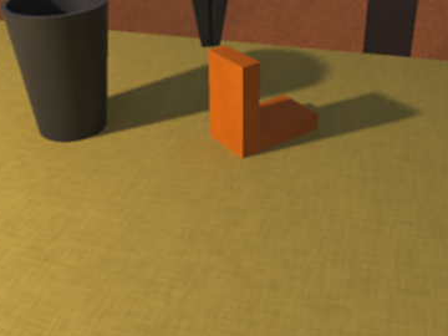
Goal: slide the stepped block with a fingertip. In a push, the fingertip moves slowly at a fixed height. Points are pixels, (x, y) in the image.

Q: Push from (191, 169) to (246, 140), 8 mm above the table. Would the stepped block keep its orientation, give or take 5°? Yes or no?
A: No
